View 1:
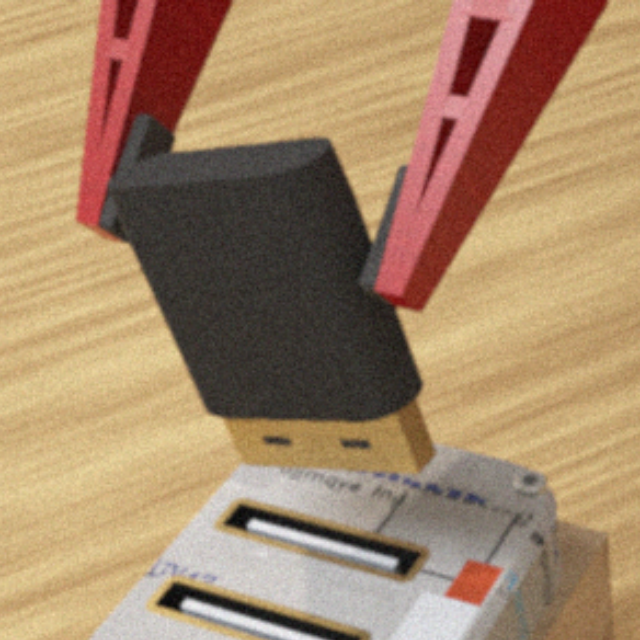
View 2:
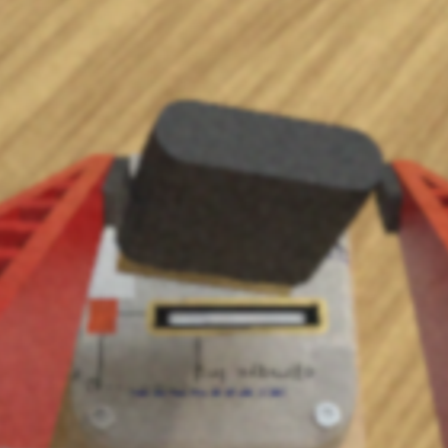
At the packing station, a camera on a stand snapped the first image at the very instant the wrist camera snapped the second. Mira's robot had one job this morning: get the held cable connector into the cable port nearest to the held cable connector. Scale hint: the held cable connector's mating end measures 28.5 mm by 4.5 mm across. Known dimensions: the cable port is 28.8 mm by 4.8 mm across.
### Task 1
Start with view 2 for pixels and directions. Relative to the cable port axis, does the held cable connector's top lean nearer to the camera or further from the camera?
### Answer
nearer
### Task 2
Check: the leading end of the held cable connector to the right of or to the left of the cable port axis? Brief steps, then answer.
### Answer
Leading end at (203, 274), cable port at (236, 316)
Gap along the axis ≈ 15.1 mm
Pushed straight in, it lands at (205, 317)
Its miss has a component of 31.5 px to the left
Scale that way ≈ 5.84 px/mm
Offset = 31.5 / 5.84 = 5.4 mm
=> left
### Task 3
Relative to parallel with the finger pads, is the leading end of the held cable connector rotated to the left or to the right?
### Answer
left
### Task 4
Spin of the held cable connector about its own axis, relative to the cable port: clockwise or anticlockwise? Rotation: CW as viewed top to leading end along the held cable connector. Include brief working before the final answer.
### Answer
Across its leading end, its midline runs from (115, 261) to (288, 286)
Matched to the cable port, that would run from (115, 263) to (288, 283)
So it's rolled about 2° clockwise
=> clockwise
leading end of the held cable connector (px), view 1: (337, 460)
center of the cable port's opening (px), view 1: (320, 538)
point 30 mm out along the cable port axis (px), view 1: (277, 358)
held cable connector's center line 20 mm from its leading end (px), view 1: (280, 321)
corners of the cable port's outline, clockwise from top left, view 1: (239, 502), (423, 552), (406, 577), (220, 525)
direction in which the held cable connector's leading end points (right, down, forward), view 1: [0.28, 0.80, 0.53]
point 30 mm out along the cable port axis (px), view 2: (237, 223)
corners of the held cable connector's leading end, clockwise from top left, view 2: (116, 248), (288, 274), (288, 298), (114, 273)
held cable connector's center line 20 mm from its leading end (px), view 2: (234, 215)
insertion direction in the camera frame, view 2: [0.00, 0.58, 0.81]
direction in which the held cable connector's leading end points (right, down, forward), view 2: [-0.25, 0.51, 0.82]
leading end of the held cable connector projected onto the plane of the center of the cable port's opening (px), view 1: (356, 547)
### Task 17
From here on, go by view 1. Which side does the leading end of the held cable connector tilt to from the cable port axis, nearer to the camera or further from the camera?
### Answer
nearer
